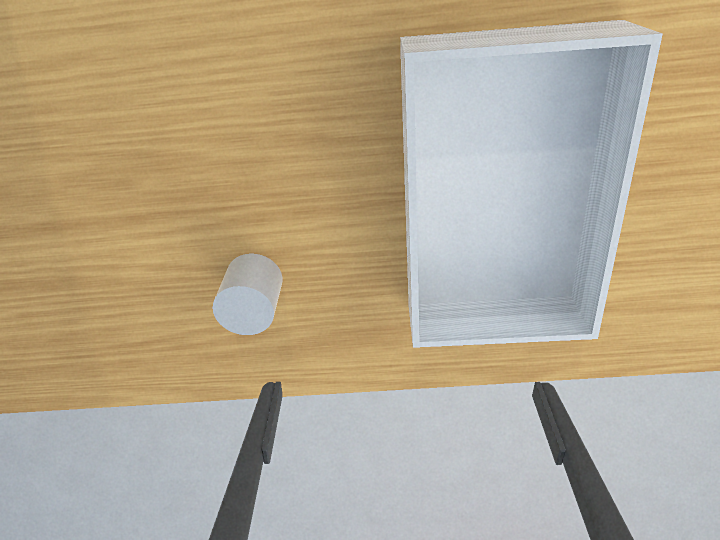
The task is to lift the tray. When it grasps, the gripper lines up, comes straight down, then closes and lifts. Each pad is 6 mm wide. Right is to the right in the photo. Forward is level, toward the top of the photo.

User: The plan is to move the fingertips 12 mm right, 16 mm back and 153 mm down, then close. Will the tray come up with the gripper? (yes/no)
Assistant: yes
